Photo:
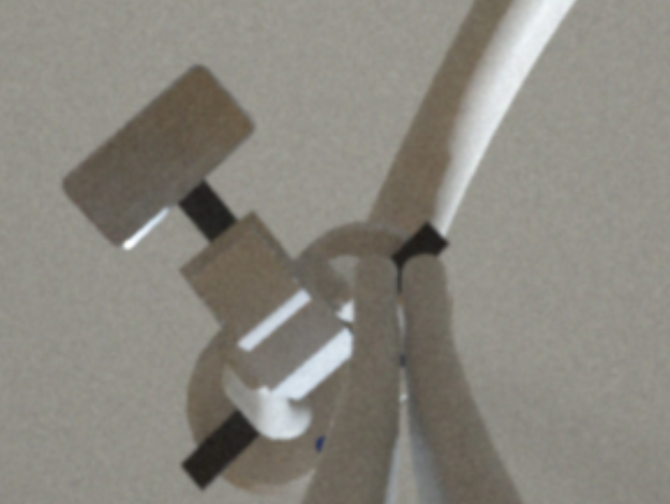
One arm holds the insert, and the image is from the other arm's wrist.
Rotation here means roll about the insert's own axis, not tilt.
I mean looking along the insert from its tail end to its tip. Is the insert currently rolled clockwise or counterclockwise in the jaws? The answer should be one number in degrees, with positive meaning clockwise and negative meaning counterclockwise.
-4.3
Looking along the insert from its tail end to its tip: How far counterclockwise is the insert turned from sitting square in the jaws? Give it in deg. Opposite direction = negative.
4.3
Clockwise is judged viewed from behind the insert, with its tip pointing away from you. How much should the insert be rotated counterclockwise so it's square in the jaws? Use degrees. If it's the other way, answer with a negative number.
-4.3
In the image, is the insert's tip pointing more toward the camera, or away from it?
toward
